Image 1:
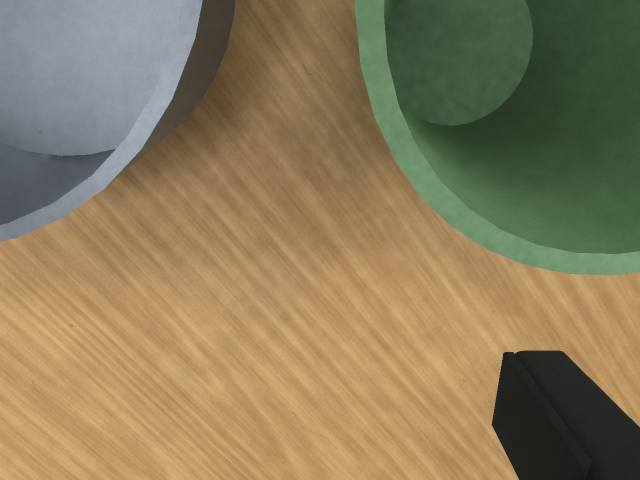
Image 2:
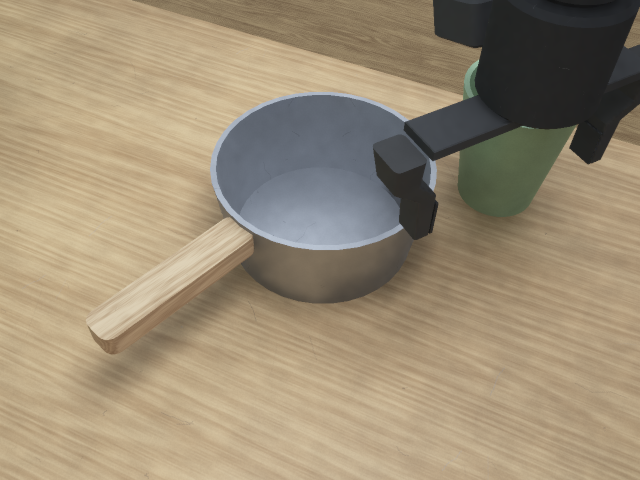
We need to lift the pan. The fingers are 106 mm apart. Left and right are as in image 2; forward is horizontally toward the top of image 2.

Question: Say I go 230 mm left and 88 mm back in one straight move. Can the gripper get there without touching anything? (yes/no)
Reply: yes
